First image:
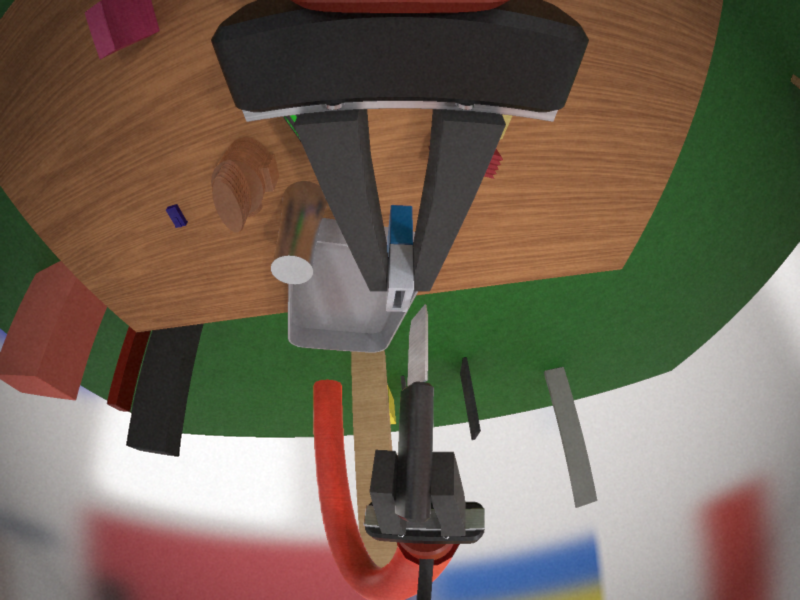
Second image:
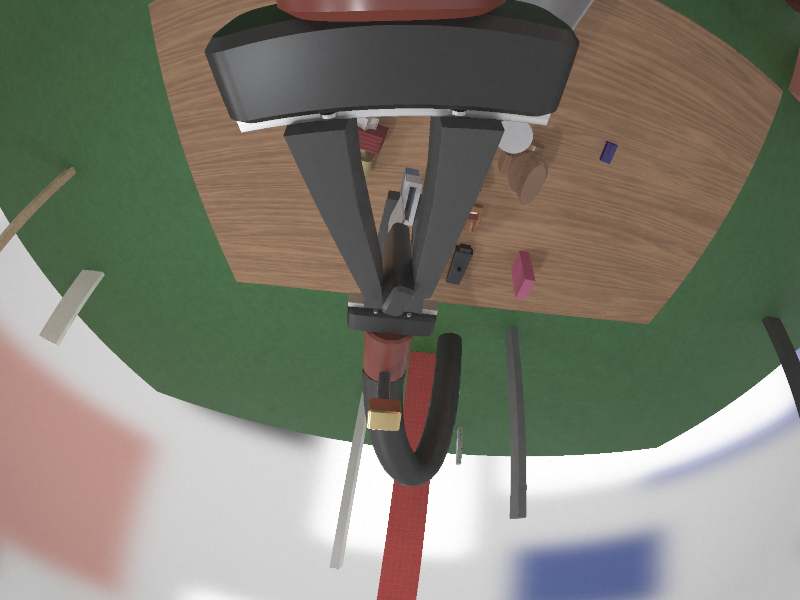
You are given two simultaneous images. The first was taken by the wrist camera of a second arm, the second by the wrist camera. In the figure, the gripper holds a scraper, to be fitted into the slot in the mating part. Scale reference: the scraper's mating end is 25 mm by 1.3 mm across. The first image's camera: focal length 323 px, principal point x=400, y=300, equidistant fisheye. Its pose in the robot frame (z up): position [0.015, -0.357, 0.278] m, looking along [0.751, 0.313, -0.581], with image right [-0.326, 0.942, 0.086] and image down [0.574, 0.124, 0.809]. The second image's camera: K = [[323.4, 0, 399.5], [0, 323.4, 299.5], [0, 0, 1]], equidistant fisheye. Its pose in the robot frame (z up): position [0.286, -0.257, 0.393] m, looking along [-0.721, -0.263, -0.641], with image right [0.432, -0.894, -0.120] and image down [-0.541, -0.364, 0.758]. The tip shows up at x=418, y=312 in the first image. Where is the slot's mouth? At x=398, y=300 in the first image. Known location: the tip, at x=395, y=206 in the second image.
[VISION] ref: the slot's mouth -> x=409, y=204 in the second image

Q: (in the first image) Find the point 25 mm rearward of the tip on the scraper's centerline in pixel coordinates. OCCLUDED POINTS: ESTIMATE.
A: x=417, y=356

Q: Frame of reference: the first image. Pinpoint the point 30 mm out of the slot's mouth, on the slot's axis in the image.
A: x=398, y=354

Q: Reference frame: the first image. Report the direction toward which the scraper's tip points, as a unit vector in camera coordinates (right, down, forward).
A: [0.04, -0.87, 0.49]

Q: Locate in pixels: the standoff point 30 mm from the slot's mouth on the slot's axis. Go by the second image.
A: x=410, y=217

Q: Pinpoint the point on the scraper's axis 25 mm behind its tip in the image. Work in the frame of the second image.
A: x=396, y=223

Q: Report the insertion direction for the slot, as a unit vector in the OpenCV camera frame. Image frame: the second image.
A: [0.00, -0.58, 0.81]

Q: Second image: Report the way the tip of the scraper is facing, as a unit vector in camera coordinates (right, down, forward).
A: [-0.02, -0.70, 0.72]

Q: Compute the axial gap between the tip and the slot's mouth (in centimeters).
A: 0.73

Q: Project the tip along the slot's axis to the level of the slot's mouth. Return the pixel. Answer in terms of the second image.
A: x=395, y=203

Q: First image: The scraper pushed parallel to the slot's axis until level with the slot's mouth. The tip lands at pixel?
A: x=418, y=300

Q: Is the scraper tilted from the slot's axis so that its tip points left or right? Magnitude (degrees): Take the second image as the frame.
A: 1.0° left

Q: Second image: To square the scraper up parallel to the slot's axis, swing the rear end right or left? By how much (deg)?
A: 1.0° left

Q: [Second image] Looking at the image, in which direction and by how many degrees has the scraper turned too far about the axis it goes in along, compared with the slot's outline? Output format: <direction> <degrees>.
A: clockwise 12.9

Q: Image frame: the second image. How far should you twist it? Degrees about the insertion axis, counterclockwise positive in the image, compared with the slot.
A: +12.9

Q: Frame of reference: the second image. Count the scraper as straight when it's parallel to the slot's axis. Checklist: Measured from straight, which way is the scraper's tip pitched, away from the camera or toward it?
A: The tip is pitched 8.4° toward the camera.

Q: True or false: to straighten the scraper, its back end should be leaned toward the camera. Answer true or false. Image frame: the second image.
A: true

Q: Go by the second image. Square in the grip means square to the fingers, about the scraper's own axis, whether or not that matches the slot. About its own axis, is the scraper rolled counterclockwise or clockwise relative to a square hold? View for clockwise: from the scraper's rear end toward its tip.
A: clockwise

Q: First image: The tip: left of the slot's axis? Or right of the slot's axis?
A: right

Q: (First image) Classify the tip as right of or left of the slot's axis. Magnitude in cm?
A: 1.09 cm right
